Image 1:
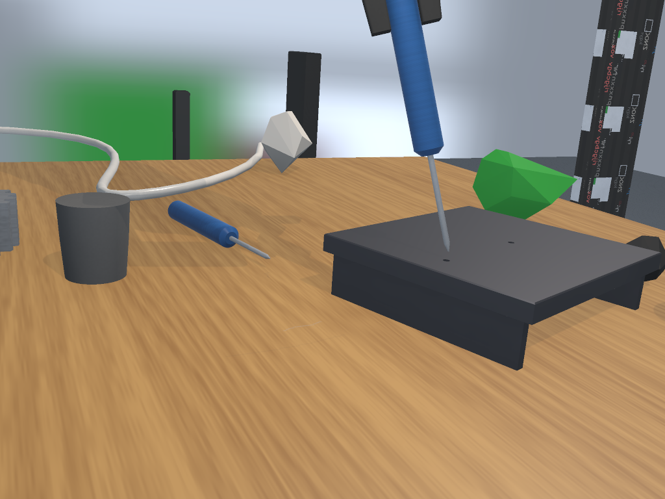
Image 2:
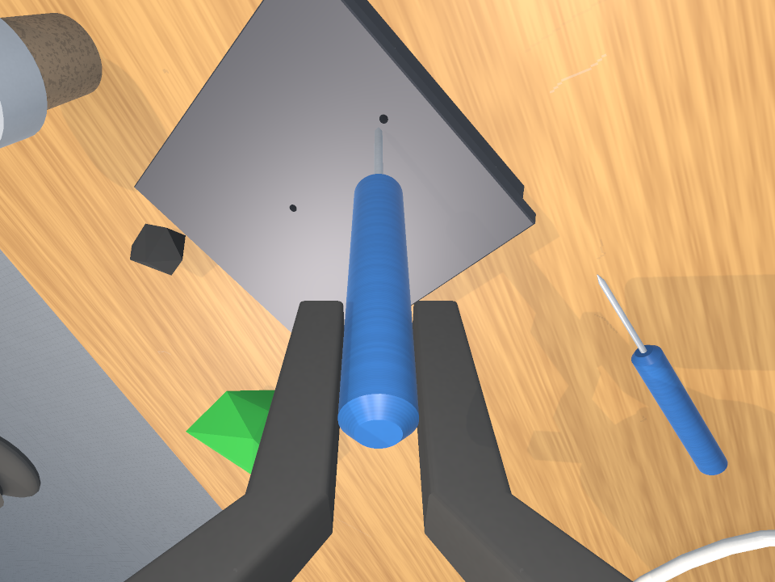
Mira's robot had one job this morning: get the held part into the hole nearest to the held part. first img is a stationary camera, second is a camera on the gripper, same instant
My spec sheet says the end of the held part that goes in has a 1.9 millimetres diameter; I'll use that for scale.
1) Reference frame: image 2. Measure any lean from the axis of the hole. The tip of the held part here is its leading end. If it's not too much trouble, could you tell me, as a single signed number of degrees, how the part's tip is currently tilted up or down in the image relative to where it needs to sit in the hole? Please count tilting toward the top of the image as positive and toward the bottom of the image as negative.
+6°
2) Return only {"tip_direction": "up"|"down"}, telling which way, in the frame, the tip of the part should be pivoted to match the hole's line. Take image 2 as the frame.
{"tip_direction": "down"}
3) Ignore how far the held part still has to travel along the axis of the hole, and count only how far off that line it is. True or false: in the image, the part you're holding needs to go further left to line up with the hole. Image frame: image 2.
False
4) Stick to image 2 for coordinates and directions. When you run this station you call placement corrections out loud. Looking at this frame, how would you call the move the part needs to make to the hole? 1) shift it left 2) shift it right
2
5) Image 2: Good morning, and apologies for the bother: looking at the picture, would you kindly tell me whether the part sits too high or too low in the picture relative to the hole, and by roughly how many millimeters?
Too low, by 1 mm
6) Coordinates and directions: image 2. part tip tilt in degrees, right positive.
-16
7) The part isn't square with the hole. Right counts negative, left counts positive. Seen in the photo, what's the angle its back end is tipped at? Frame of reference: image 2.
-16°
